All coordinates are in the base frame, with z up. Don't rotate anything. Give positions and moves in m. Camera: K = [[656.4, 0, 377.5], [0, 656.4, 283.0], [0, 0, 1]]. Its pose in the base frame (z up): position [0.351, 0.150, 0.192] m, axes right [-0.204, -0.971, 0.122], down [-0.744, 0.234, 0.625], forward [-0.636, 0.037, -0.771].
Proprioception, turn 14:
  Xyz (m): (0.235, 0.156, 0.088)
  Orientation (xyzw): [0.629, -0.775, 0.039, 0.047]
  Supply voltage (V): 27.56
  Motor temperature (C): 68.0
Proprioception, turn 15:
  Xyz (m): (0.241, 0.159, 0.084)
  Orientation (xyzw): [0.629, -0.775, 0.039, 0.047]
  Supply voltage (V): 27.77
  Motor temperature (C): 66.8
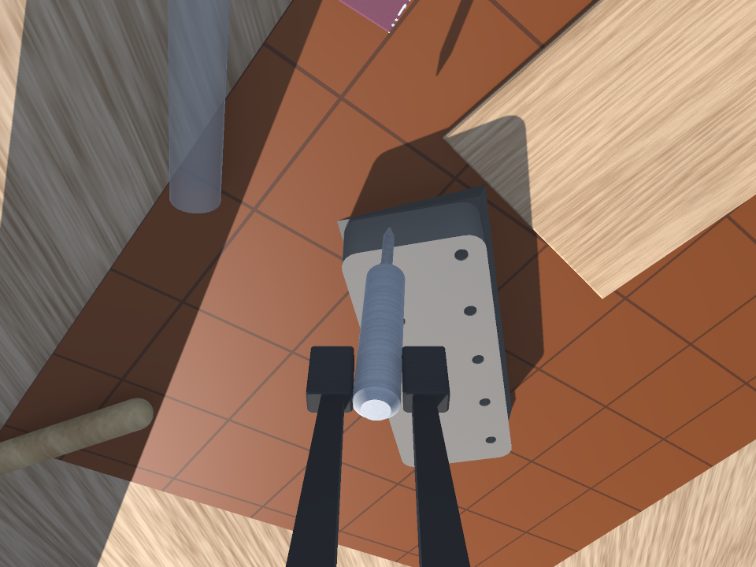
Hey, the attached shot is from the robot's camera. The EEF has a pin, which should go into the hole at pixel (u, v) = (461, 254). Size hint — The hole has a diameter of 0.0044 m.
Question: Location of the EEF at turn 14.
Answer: (0.235, 0.156, 0.088)

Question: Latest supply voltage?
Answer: 27.77 V

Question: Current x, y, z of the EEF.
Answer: (0.241, 0.159, 0.084)

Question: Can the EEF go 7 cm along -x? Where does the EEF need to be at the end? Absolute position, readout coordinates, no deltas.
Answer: (0.171, 0.159, 0.084)
